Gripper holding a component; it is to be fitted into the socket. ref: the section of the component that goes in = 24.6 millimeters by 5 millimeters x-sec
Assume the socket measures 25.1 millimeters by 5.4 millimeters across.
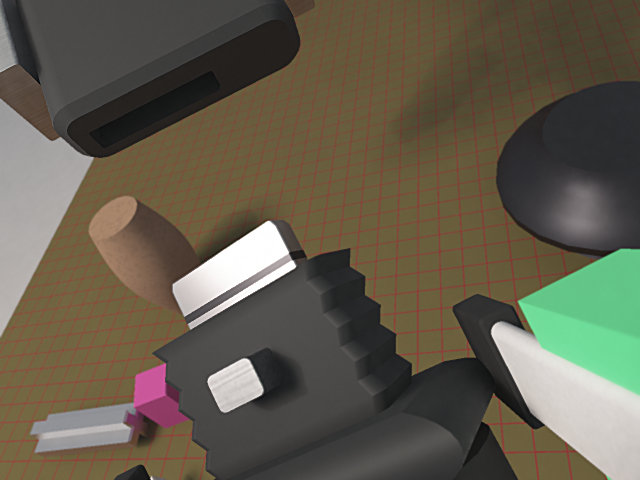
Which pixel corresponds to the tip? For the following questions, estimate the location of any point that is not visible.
(226, 253)
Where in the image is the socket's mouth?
(156, 110)
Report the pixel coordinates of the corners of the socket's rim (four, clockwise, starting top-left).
(87, 133), (211, 70), (222, 88), (104, 148)
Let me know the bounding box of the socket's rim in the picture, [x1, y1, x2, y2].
[87, 70, 222, 148]
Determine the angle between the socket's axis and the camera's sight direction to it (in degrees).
48°
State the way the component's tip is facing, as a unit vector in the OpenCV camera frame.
[-0.46, -0.88, 0.15]
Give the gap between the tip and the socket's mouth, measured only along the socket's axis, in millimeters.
29.4 mm
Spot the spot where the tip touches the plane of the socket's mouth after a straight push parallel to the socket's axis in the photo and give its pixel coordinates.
(174, 129)
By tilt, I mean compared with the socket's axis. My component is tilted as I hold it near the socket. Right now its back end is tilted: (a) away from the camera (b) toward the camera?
a
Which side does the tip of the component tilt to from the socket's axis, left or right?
Left
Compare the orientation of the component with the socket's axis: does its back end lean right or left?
Right
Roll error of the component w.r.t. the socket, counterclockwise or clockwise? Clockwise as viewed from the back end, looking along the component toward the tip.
Counterclockwise
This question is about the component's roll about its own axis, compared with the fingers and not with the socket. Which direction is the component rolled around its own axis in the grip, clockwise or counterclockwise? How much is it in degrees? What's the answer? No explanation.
Counterclockwise, 23°
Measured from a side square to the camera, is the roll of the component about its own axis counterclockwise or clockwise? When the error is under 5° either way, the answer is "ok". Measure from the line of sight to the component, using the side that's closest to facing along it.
Counterclockwise
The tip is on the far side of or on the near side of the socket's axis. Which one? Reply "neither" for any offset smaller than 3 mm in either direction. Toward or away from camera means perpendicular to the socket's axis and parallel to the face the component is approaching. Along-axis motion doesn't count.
Far side
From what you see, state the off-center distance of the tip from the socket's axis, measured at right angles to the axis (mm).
6.9 mm
